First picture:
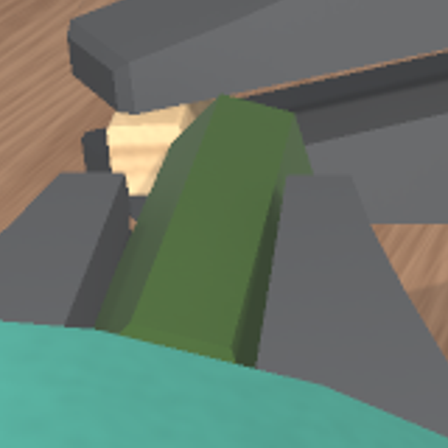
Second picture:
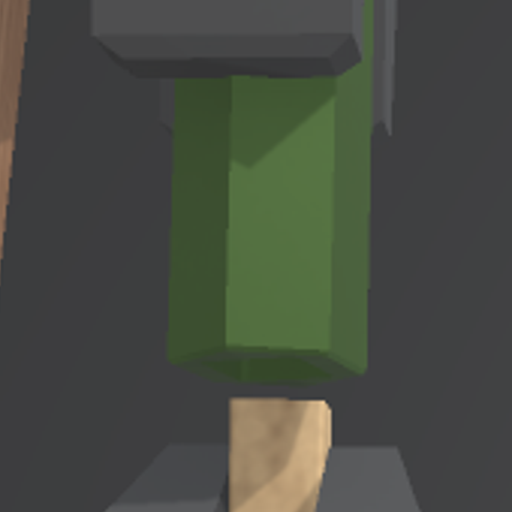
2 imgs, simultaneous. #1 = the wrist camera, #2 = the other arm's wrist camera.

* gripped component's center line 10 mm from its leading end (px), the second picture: [271, 216]
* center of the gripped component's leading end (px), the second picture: [267, 369]
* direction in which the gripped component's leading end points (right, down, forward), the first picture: [0.06, -0.48, 0.87]
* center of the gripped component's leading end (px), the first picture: [243, 161]
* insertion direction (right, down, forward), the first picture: [0.02, -0.48, 0.88]
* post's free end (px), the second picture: [282, 406]

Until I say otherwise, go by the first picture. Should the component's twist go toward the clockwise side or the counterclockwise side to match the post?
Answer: counterclockwise

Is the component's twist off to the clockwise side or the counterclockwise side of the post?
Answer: clockwise
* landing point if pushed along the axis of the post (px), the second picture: [267, 387]
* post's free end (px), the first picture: [146, 159]
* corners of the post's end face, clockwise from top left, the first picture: [106, 126], [179, 123], [187, 192], [115, 195]

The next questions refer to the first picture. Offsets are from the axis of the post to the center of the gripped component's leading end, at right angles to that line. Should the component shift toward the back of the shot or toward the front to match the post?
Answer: Toward the back

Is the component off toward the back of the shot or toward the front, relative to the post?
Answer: Toward the front
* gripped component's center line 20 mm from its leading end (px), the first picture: [211, 260]

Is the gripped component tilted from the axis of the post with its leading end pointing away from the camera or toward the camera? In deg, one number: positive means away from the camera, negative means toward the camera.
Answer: -1
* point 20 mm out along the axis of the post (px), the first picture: [111, 257]

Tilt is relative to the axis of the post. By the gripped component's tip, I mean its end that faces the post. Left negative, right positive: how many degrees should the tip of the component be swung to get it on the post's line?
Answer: -2°
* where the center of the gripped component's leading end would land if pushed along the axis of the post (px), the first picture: [245, 156]
